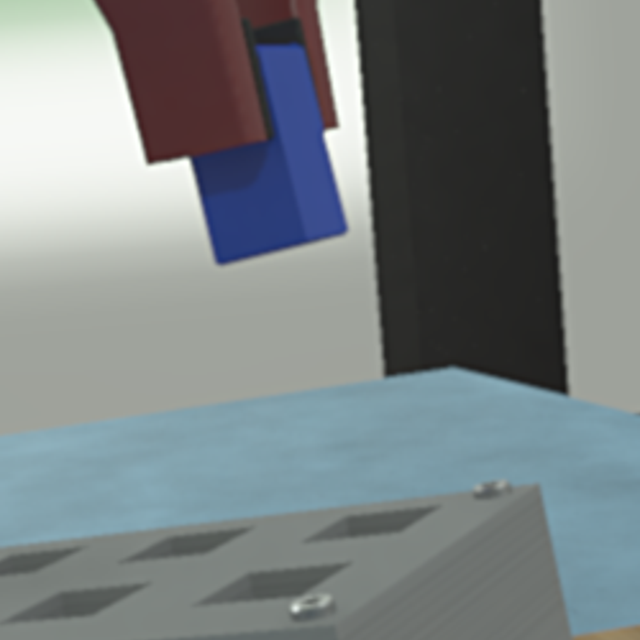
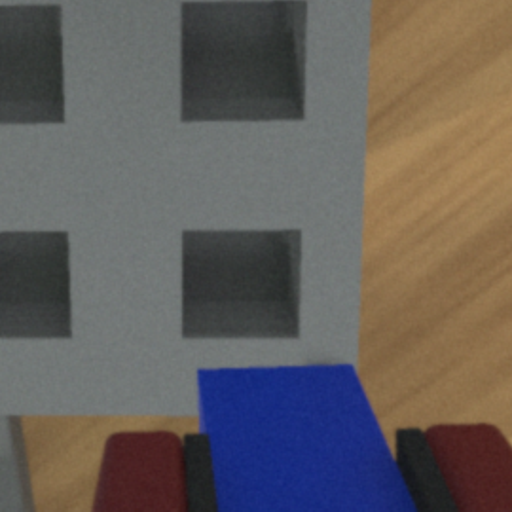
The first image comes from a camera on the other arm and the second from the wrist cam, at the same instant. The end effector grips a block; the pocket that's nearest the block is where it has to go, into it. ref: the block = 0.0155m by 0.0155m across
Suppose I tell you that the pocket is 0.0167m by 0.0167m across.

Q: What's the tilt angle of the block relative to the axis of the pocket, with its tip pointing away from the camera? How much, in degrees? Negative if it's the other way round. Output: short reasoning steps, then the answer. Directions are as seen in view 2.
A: If it were straight, the block would be seen about 34° from end-on
It's seen about 31° from end-on
Its tail end leans 34 - 31 = 3° closer to the camera, so its tip points farther from the camera
Final answer: +3
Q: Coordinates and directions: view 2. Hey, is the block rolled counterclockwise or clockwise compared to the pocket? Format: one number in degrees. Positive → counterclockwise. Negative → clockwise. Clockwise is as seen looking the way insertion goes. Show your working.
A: Across its tip, its midline runs from [205, 435] to [345, 431]
Matched to the pocket, that would run from [205, 433] to [345, 433]
So it's rolled about 2° counterclockwise
Final answer: +2
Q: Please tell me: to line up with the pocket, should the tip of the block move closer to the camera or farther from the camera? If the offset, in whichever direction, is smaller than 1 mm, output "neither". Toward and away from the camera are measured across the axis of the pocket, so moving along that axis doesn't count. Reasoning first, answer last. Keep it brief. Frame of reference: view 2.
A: View 2: tip at [275, 433], pocket at [241, 285]
View 1: tip at [283, 250], pocket at [371, 524]
Let g be the gap along the axis, d the offset away from view 2's camera, and s the offset to the right in view 2
s ≈ 0.1 mm
In view 2 it looks 15.2 mm out along the axis: 0.44 g + 0.9 d = 15.2
In view 1 it looks 42.5 mm out along the axis: 0.98 g - 0.05 d + 0.17 s = 42.5
Solving: g = 43.1 mm, d = -4.2 mm
Final answer: Farther
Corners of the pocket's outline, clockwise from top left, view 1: [298, 543], [345, 516], [443, 504], [400, 532]
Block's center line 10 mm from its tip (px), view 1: [267, 186]
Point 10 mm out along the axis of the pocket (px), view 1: [357, 459]
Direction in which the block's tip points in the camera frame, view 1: [0.25, 0.97, 0.01]
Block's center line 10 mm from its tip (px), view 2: [290, 491]
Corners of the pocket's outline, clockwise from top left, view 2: [181, 230], [301, 229], [299, 338], [182, 338]
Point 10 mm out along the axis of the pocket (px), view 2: [248, 318]
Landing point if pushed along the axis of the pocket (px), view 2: [235, 256]
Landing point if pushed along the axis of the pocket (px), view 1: [343, 528]
